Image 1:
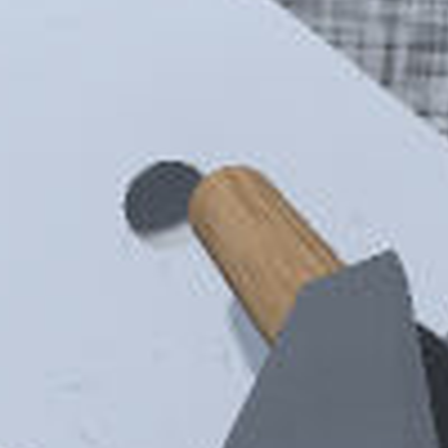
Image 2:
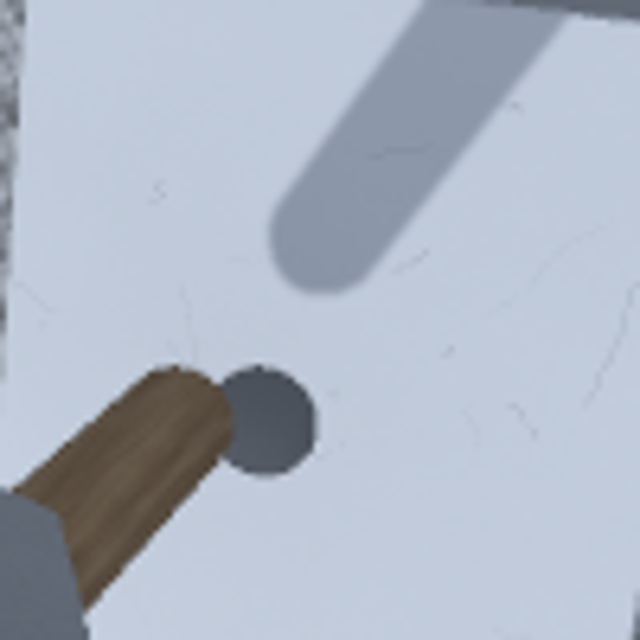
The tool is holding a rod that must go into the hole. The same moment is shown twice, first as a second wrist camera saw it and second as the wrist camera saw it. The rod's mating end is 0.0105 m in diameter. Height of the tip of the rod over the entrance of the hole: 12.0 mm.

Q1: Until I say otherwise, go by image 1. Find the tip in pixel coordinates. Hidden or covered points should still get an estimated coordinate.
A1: (233, 209)
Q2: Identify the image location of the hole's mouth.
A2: (170, 205)
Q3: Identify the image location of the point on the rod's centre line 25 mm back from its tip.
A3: (286, 277)
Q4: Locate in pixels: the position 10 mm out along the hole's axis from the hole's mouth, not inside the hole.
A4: (185, 228)
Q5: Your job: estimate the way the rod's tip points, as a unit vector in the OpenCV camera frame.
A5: [-0.31, -0.38, 0.87]
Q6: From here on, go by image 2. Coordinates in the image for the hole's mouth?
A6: (261, 421)
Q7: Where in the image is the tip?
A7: (179, 420)
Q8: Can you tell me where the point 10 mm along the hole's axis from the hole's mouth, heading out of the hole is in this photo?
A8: (235, 450)
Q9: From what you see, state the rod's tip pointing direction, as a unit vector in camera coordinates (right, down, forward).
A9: [0.29, -0.30, 0.91]
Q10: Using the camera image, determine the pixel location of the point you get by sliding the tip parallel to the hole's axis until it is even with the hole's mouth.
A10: (214, 387)
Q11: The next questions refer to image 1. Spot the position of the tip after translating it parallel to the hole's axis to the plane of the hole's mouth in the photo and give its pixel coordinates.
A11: (211, 183)
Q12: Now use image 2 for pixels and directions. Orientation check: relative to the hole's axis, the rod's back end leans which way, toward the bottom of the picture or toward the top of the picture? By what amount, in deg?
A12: 0°
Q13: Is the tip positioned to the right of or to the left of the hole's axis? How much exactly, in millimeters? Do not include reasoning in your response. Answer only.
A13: Left, 5 mm
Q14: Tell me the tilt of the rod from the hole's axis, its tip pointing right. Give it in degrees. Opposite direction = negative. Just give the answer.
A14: -1
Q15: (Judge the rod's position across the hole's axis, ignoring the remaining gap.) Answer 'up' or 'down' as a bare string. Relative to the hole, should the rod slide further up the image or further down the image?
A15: down
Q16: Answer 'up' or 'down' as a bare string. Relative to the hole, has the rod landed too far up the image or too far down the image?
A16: up
